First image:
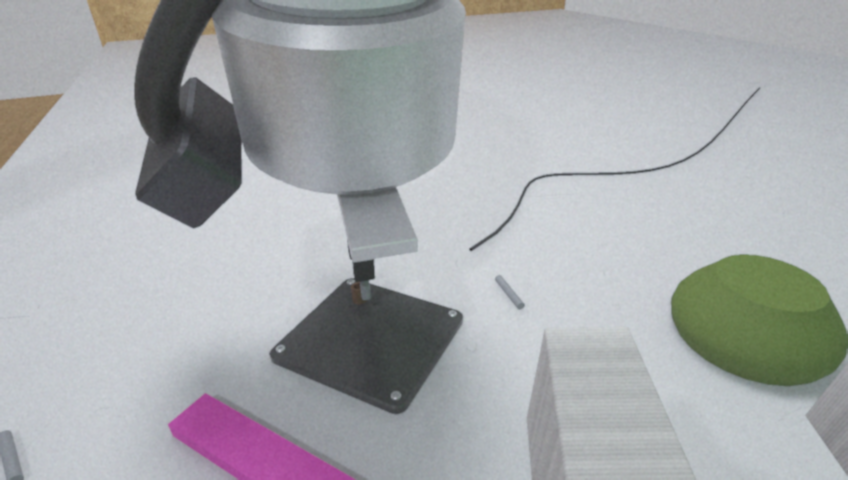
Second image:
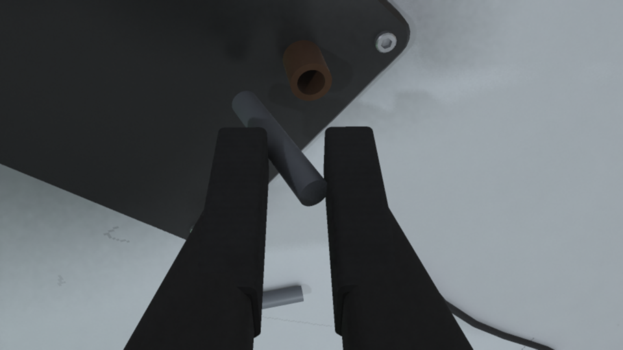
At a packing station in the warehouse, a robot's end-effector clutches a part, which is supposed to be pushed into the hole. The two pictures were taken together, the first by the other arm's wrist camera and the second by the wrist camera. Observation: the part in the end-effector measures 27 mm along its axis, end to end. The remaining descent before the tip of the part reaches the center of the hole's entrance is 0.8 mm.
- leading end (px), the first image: (366, 298)
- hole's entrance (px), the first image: (358, 286)
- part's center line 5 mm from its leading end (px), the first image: (365, 289)
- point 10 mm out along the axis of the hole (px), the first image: (356, 270)
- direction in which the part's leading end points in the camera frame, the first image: [0.09, 0.96, 0.27]
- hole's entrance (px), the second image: (311, 82)
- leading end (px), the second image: (244, 102)
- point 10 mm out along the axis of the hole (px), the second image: (322, 112)
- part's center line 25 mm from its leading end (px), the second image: (308, 185)
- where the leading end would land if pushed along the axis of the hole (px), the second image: (244, 100)
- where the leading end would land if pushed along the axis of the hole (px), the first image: (366, 299)

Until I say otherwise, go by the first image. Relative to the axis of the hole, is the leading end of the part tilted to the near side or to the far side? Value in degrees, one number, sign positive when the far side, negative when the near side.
-16

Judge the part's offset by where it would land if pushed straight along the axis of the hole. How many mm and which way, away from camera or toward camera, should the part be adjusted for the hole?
12.1 mm away from the camera.

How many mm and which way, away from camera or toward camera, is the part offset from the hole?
12.1 mm toward the camera.

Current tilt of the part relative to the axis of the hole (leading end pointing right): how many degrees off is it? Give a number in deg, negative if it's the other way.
2

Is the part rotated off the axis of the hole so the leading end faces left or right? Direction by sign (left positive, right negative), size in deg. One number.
-2

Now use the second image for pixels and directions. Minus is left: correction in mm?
12.7 mm

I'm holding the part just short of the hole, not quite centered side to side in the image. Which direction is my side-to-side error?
Leftward.
